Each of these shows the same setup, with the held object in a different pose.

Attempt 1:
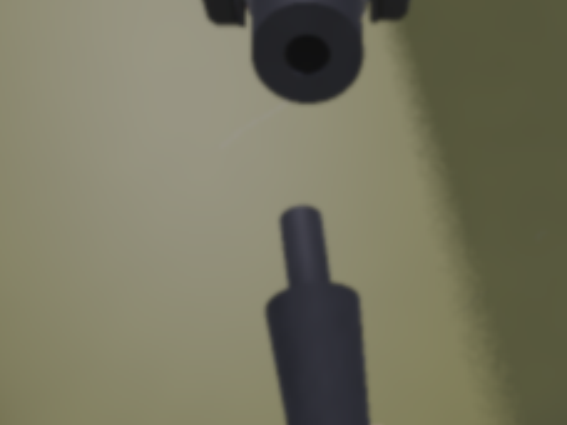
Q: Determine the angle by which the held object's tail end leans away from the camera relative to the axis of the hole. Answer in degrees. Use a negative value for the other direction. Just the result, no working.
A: +12

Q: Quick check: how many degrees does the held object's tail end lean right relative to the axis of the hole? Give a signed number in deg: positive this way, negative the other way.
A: +6

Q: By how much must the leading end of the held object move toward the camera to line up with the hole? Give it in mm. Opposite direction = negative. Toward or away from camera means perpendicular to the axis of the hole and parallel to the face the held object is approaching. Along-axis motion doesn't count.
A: +4.2

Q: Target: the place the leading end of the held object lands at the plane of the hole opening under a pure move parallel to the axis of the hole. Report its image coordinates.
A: [299, 80]

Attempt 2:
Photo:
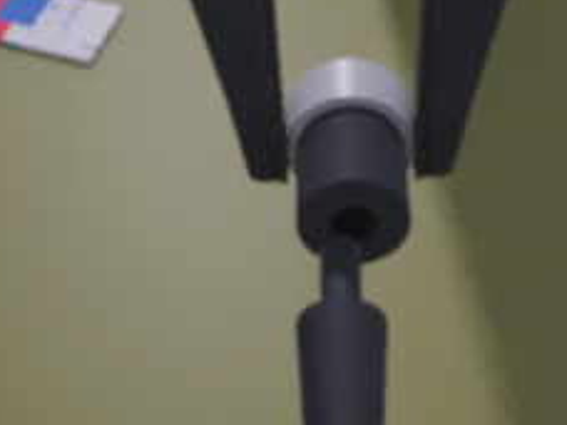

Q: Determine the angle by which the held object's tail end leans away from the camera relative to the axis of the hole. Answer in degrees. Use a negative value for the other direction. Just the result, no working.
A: +3

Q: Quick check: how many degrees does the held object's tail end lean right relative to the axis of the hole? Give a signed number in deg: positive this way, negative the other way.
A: -1

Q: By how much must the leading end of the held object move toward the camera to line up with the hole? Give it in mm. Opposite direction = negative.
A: +2.6

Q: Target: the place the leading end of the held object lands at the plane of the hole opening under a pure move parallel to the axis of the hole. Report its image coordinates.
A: [340, 237]
